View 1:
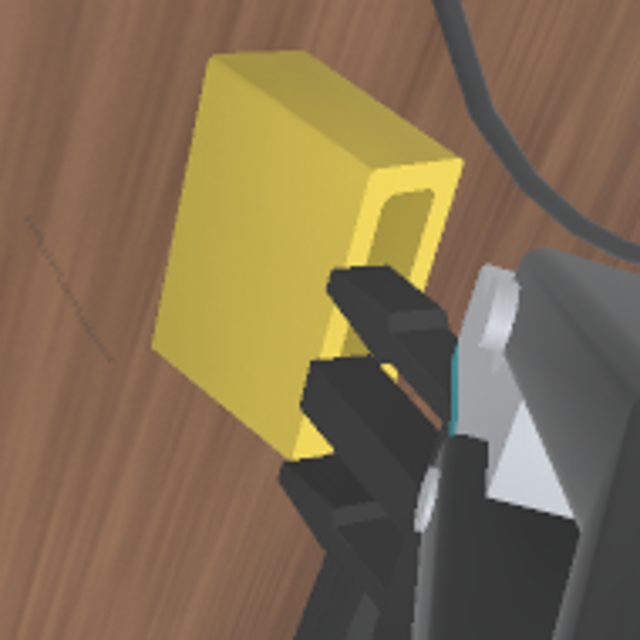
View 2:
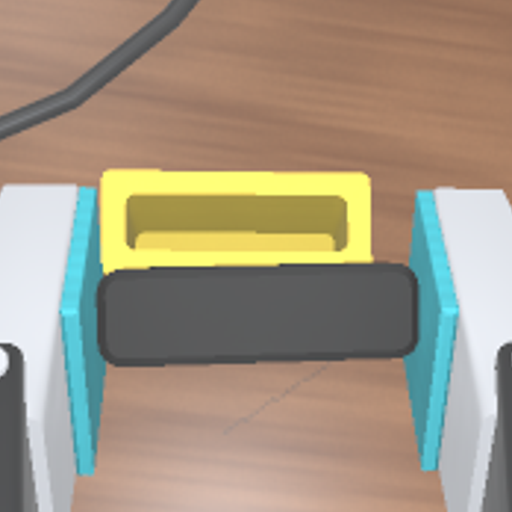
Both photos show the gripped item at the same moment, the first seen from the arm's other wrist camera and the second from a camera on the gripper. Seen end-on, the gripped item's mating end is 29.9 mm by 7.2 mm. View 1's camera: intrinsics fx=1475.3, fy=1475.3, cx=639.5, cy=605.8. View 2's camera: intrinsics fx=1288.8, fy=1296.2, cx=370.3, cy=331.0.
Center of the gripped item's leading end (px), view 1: x=332, y=378
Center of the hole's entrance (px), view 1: x=375, y=316
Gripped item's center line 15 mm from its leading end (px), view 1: x=407, y=466
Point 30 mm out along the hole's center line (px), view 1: x=573, y=466
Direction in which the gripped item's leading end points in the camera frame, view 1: [-0.60, -0.66, 0.46]
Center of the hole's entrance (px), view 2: x=237, y=222
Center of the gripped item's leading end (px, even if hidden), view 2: x=248, y=301
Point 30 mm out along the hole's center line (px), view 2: x=241, y=157
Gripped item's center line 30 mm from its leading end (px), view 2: x=258, y=311
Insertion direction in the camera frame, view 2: [-0.11, 0.17, 0.98]
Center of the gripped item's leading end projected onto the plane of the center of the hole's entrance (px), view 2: x=247, y=309
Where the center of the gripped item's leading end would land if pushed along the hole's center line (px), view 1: x=291, y=345

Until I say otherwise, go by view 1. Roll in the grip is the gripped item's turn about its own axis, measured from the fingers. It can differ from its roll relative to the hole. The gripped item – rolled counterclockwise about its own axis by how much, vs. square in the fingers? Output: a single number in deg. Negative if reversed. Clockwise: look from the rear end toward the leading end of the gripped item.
+1

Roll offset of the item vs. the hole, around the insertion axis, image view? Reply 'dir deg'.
ccw 2

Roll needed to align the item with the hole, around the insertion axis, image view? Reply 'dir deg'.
cw 2

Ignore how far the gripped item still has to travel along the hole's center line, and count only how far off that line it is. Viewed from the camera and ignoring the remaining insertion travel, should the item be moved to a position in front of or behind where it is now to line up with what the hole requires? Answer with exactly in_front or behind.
behind

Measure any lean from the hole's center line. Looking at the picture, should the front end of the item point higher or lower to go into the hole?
lower

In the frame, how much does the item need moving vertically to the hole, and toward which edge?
8.1 mm, toward the top edge

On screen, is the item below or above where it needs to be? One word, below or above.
below

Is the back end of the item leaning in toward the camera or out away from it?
toward
